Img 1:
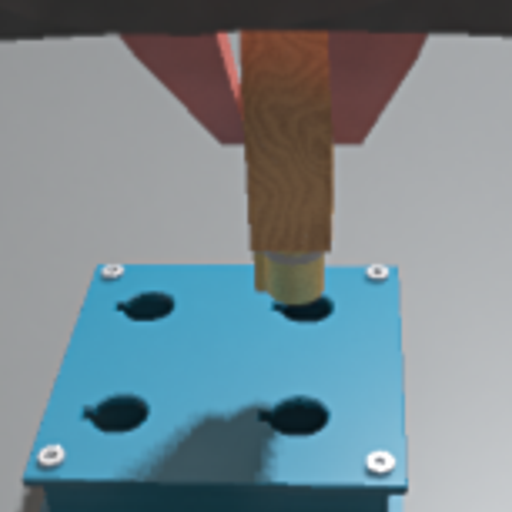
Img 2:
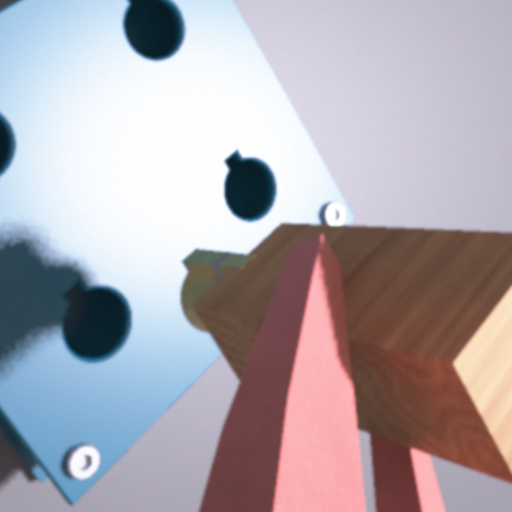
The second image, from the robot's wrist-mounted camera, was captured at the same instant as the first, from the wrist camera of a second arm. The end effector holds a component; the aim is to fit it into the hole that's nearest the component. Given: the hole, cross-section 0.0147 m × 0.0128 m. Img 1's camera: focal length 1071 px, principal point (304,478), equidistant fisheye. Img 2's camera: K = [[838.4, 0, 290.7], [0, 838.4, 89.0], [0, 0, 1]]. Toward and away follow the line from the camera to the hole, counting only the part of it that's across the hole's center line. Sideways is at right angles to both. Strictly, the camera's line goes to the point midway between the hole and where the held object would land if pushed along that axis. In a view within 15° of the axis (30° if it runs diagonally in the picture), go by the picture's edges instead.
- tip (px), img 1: (294,288)
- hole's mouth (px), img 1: (298,415)
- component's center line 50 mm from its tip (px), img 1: (290,63)
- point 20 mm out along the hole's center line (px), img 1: (296,340)
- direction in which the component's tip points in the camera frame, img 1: [0.01, 0.73, 0.69]
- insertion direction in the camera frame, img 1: [0.01, 0.72, 0.69]
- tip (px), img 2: (211,293)
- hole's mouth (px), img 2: (97,323)
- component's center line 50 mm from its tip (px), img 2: (436,336)
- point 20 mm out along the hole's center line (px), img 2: (149,339)
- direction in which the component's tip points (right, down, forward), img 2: [-0.60, 0.09, 0.79]
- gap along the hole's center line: 25.2 mm
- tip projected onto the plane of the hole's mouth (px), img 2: (140,280)
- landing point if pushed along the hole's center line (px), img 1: (297,383)
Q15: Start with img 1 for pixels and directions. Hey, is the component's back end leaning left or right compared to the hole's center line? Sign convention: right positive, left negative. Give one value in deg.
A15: 0
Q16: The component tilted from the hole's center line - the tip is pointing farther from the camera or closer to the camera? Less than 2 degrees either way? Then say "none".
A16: none
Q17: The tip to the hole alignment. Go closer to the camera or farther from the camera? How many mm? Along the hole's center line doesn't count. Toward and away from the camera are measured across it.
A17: closer, 11.1 mm
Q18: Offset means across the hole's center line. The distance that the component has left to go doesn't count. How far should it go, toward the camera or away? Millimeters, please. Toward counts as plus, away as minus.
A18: +11.1 mm
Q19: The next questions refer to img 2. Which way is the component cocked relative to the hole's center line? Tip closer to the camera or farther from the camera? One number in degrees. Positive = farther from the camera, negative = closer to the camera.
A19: 0
